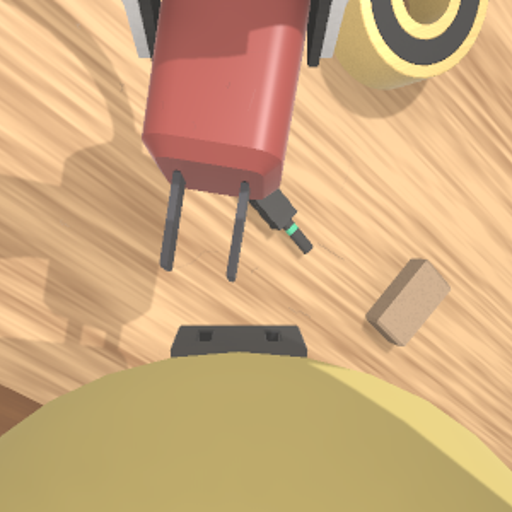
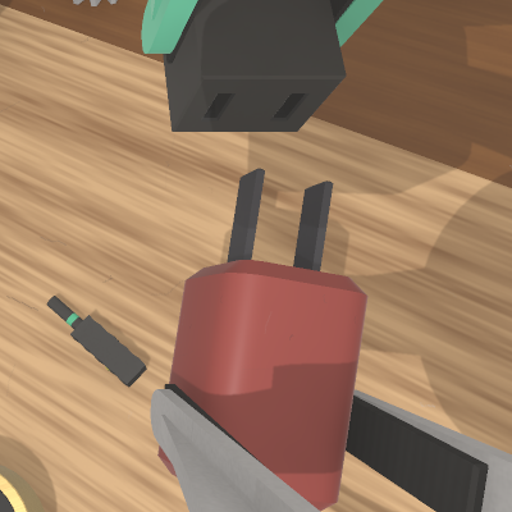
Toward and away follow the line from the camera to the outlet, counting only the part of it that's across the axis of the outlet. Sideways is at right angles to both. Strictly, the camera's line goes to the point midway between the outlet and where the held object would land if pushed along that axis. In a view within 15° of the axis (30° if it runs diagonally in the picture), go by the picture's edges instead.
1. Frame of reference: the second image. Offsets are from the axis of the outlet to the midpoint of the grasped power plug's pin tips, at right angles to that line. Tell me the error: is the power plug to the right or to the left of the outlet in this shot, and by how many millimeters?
To the right, 3.2 millimeters
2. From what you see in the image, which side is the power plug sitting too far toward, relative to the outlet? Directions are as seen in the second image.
The right
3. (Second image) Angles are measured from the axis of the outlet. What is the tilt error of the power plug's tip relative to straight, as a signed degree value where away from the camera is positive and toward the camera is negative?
-9°
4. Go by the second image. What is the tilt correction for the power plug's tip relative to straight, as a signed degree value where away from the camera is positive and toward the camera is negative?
+9°
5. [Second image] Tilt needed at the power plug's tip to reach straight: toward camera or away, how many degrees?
Away, 9°
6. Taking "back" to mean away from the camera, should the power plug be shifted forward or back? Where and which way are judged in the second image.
forward
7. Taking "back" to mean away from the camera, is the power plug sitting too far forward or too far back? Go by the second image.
too far back
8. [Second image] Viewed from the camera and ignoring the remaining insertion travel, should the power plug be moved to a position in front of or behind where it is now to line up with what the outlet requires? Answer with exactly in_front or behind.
in_front
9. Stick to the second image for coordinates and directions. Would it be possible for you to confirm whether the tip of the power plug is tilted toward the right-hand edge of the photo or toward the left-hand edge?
It is tilted toward the right-hand edge.
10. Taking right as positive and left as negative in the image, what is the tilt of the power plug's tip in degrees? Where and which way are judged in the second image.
16°
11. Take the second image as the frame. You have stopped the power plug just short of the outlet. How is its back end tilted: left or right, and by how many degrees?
Left, 16°
